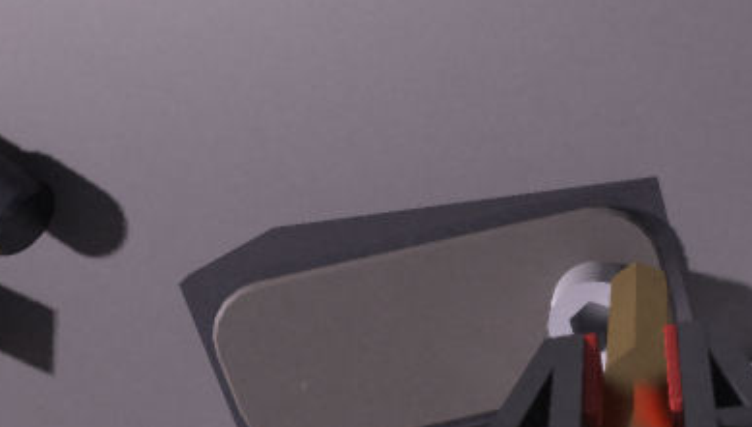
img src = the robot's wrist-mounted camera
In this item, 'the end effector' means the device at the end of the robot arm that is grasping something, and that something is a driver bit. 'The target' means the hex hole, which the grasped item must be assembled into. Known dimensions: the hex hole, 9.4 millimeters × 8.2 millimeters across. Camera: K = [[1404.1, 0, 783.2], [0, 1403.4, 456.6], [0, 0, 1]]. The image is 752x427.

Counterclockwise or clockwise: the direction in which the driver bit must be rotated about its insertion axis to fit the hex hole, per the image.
counterclockwise

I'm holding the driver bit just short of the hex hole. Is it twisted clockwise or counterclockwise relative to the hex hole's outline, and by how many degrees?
Clockwise, 6.4 degrees.

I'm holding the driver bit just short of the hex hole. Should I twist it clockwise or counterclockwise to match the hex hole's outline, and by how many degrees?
Counterclockwise, 6.4 degrees.

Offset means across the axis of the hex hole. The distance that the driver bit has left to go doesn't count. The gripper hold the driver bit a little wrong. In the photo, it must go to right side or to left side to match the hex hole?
Left side

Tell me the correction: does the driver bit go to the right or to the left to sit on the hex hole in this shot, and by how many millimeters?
To the left, 7 millimeters

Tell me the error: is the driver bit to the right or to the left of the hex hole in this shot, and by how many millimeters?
To the right, 7 millimeters

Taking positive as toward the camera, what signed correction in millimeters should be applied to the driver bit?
-16 mm

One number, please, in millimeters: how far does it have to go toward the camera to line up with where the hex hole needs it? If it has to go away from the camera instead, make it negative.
-16 mm

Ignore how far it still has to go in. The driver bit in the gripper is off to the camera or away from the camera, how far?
To the camera, 16 mm.
